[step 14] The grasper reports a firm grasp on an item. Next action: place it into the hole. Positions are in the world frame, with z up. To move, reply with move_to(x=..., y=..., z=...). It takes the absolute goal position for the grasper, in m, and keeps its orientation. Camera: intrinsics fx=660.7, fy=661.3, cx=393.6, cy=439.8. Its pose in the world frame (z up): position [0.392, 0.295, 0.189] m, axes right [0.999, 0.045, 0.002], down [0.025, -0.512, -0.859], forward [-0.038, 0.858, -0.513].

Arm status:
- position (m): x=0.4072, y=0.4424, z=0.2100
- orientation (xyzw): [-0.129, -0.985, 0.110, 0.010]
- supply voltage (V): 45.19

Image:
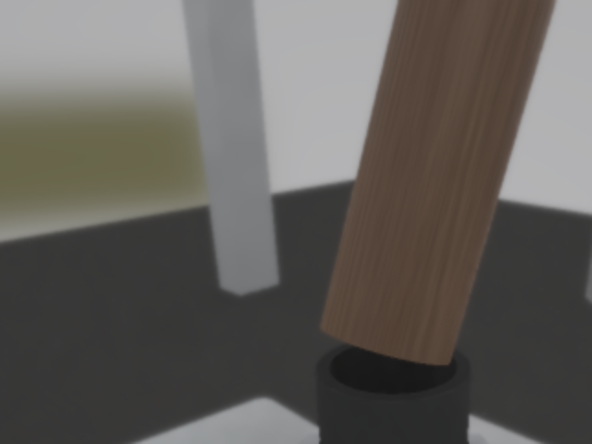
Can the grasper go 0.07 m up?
move_to(x=0.4072, y=0.4424, z=0.2800)
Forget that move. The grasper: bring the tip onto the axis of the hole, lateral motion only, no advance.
move_to(x=0.4085, y=0.4469, z=0.2100)
